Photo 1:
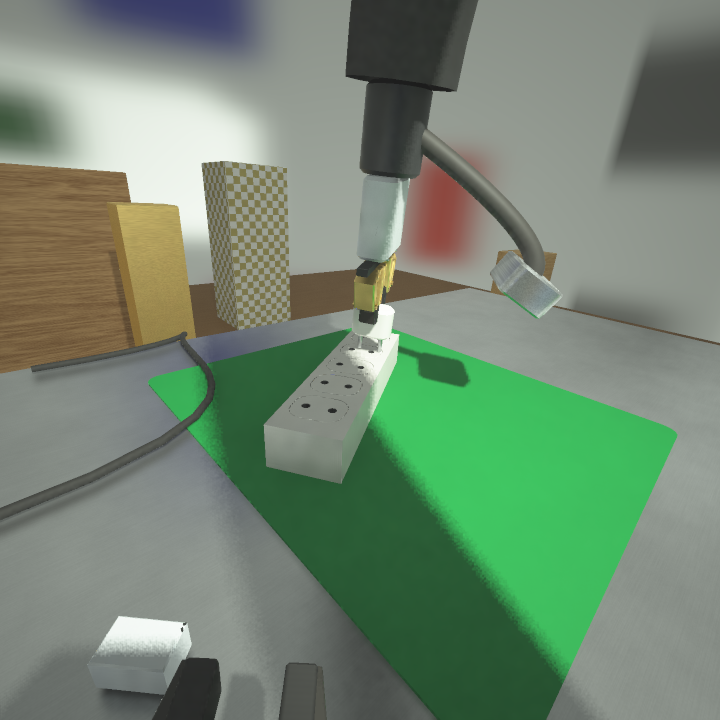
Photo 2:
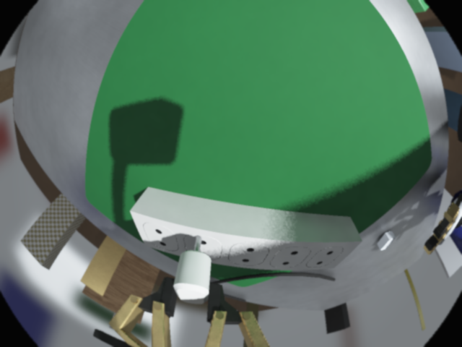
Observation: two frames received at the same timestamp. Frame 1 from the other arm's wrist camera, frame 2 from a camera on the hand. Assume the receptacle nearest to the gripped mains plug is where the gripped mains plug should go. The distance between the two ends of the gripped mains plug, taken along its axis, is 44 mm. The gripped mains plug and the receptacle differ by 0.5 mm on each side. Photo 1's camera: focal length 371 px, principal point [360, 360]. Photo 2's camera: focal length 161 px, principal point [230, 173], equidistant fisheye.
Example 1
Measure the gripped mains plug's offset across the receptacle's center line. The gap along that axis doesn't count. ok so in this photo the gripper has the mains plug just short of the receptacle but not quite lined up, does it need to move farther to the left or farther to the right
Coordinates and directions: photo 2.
farther to the right
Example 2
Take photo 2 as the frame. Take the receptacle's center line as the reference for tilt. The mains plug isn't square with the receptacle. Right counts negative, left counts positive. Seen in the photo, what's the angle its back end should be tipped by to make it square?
5°
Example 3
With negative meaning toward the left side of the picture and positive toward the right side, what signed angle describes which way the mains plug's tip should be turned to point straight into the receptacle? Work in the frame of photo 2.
+5°
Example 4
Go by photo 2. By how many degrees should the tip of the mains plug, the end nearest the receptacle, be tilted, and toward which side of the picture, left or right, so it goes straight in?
5° to the right
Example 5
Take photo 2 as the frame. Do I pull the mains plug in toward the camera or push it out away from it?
Push it out away from the camera, 6.3 mm.
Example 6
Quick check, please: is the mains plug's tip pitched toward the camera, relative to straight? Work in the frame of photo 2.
No
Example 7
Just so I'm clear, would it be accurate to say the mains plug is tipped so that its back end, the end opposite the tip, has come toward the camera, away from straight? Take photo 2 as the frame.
Yes
